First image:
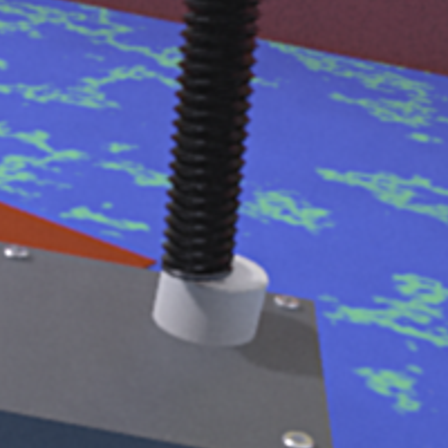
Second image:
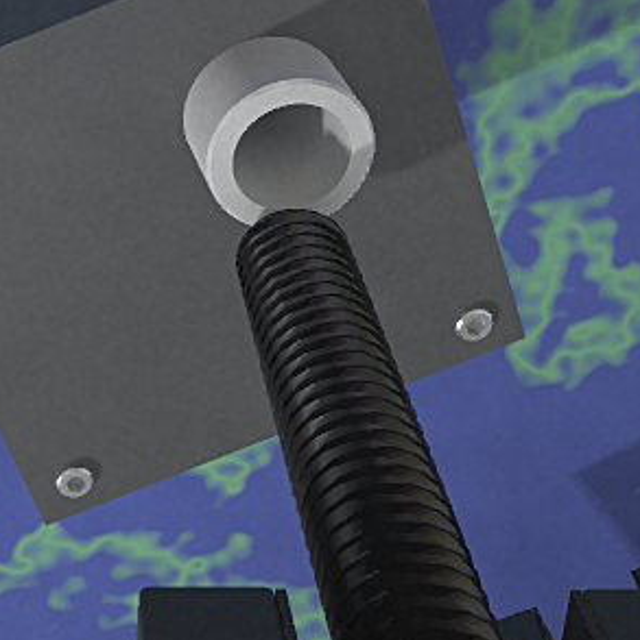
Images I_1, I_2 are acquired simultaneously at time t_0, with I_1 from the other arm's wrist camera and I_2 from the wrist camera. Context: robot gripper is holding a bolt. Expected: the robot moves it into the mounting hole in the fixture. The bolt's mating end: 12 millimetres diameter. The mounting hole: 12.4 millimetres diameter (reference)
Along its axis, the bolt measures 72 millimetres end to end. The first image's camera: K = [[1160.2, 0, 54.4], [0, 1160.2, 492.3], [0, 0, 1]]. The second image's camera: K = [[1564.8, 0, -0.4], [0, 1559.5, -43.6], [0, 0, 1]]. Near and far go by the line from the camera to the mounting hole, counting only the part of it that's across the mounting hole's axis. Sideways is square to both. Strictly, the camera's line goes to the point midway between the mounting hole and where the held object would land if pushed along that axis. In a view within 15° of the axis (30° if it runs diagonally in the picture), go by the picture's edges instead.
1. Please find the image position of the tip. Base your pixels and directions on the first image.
[196, 270]
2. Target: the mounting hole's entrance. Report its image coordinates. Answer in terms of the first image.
[216, 268]
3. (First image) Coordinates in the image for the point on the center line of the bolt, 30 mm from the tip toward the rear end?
[215, 72]
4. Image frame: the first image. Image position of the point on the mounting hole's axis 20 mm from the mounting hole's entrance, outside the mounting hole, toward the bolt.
[243, 150]
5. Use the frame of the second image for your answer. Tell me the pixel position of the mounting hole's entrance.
[292, 157]
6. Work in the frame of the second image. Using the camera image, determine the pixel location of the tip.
[291, 255]
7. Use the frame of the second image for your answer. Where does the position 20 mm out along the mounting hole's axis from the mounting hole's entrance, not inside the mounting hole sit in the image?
[359, 270]
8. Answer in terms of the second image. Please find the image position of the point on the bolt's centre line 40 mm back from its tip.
[382, 536]
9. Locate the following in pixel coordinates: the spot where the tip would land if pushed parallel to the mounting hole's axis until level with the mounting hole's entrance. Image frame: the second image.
[284, 241]
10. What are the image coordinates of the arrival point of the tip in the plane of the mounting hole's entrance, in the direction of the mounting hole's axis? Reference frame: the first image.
[193, 285]
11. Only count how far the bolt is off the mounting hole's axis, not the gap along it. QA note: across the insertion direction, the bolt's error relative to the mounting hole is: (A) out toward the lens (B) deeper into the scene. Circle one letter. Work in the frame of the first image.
A
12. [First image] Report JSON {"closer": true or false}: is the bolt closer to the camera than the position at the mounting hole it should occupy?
{"closer": true}
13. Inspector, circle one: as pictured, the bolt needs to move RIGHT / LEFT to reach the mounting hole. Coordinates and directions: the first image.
Right
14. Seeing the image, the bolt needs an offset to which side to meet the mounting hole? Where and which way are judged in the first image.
The right
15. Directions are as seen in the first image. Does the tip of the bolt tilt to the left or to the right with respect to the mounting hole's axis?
Right
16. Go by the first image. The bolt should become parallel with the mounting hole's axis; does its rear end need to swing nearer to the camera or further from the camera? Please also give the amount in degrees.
Nearer, 3°
